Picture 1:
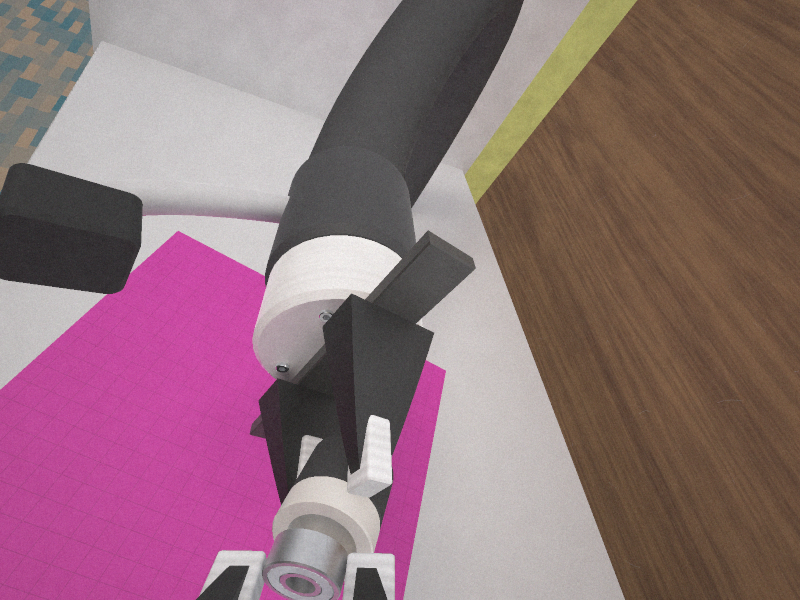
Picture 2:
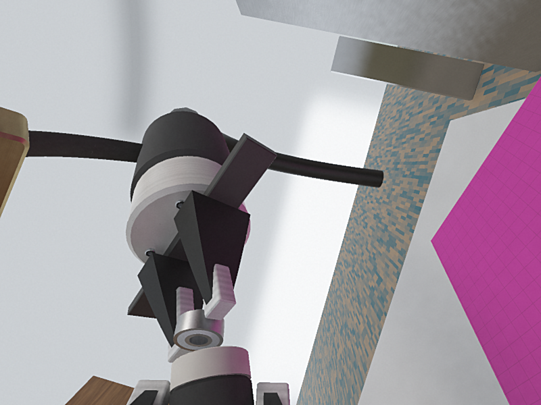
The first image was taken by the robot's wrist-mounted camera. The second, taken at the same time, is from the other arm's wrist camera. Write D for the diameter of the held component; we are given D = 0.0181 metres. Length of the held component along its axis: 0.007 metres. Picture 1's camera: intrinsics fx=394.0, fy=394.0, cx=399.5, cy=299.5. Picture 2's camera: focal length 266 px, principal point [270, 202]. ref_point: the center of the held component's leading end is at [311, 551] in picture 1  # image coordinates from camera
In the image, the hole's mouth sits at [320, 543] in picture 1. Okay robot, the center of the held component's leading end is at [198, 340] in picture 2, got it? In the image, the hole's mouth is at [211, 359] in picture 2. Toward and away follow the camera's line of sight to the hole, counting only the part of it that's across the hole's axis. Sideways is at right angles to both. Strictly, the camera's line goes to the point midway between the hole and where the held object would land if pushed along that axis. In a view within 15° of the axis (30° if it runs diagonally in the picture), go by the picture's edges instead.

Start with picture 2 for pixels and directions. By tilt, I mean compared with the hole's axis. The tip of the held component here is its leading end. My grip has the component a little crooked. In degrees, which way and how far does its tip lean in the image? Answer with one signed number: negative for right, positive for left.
8.6°
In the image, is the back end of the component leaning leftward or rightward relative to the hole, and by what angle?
Rightward, 8.6°
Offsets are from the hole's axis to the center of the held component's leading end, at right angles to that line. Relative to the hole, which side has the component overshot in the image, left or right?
Left
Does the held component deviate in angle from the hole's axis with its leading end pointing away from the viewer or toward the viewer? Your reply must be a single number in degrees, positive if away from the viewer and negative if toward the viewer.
-7.6
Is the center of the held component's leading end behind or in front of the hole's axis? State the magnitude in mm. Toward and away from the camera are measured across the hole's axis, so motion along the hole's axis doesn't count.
2.2 mm in front
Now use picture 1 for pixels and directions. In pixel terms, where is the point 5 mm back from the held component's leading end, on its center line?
[303, 574]
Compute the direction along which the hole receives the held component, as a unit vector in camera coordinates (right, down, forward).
[0.18, -0.31, 0.93]
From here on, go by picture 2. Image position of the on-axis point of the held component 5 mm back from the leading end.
[200, 327]
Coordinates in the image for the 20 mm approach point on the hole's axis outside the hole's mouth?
[209, 305]
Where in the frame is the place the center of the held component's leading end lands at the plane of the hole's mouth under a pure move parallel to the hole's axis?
[198, 359]
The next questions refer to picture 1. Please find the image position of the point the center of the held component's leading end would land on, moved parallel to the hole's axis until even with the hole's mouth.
[321, 528]
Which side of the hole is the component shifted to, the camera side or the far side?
The camera side, 4.7 mm.
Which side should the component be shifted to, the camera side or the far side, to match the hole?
The far side, 4.7 mm.
